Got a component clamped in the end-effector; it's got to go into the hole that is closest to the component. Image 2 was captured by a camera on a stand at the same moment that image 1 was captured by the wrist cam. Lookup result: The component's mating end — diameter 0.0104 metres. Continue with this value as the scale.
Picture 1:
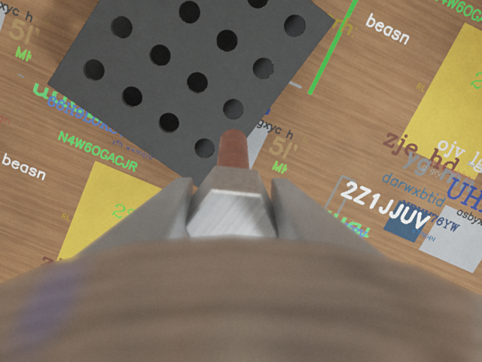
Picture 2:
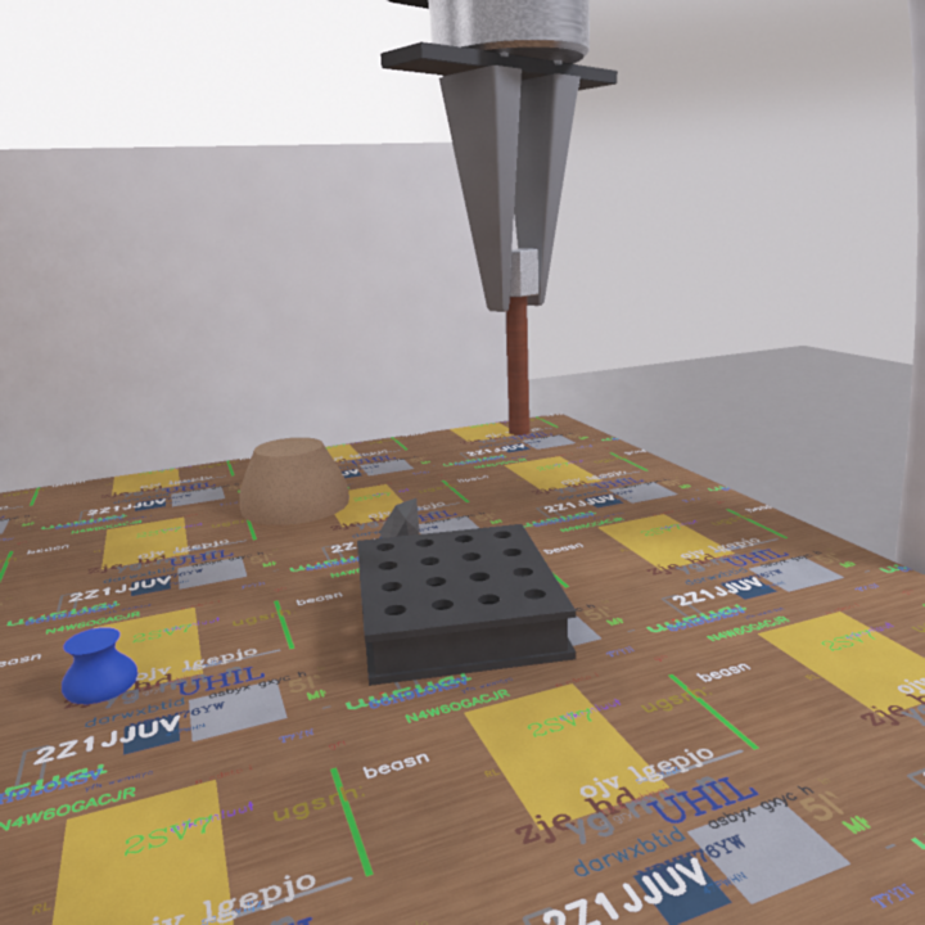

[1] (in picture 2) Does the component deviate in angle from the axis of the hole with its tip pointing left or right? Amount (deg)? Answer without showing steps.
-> 0°
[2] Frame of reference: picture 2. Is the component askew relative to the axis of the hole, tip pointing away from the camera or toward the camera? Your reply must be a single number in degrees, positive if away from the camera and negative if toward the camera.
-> 0
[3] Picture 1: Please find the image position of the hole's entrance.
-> [233, 109]
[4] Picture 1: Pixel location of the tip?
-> [233, 142]
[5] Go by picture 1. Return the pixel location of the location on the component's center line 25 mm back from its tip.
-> [233, 159]
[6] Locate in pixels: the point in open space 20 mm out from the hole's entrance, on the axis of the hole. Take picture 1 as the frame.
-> [233, 116]
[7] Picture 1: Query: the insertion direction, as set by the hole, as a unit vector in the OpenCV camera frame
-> [-0.01, -0.30, 0.95]
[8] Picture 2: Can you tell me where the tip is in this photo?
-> [519, 432]
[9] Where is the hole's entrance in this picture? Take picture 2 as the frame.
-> [522, 571]
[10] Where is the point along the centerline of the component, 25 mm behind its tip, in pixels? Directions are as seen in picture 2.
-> [518, 382]
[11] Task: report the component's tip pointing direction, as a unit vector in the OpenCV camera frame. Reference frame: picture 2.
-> [0.05, 0.95, 0.31]
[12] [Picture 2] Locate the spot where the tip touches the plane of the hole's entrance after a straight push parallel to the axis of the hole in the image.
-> [522, 571]
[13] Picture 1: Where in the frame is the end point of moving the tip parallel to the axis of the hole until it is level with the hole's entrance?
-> [233, 109]
